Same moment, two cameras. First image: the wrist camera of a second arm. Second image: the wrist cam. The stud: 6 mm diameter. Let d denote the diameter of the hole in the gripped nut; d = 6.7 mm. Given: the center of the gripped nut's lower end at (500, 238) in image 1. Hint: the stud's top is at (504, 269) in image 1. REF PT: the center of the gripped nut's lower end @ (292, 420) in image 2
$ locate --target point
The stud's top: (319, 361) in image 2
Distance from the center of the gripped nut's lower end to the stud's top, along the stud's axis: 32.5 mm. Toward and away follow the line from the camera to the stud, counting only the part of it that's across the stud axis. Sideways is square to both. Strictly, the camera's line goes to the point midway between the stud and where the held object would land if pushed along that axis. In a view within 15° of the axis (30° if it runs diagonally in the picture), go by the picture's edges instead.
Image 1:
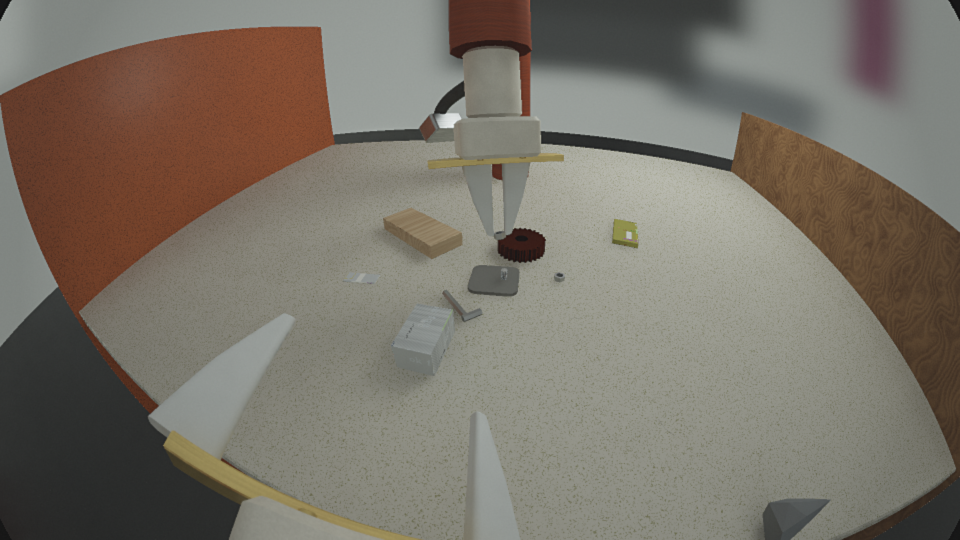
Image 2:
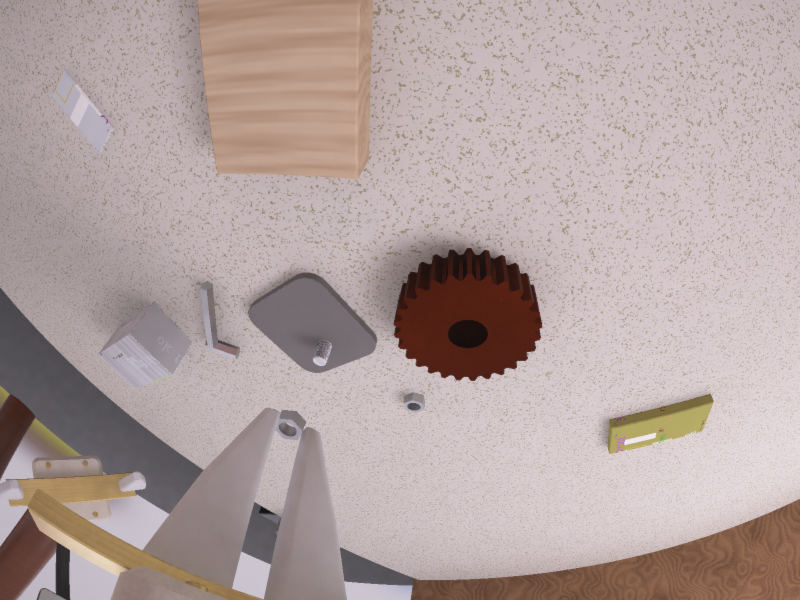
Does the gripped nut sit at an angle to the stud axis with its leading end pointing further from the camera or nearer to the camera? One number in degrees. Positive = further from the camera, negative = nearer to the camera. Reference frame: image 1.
-11
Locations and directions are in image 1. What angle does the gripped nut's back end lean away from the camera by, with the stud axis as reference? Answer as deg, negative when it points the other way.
11
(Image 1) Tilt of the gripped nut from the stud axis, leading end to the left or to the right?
Right
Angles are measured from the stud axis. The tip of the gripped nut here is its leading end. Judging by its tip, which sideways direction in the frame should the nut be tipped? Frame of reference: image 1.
Left
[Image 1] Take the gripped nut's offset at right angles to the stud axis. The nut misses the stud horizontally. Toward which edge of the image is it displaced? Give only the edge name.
left
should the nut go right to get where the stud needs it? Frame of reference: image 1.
yes
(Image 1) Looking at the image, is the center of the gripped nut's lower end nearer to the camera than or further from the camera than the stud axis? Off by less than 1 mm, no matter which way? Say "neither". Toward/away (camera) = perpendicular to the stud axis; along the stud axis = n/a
Further
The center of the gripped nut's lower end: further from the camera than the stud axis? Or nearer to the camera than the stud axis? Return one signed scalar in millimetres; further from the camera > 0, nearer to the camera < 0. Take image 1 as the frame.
2.6
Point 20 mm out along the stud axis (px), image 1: (504, 251)
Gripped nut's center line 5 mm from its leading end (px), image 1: (499, 232)
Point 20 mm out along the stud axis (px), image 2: (306, 400)
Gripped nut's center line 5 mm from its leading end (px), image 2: (287, 429)
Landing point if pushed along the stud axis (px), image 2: (315, 353)
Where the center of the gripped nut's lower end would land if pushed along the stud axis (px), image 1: (499, 268)
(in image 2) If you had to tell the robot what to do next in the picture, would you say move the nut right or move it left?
I'd say move it right.
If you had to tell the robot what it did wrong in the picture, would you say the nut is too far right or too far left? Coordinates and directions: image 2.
I'd say it's too far left.
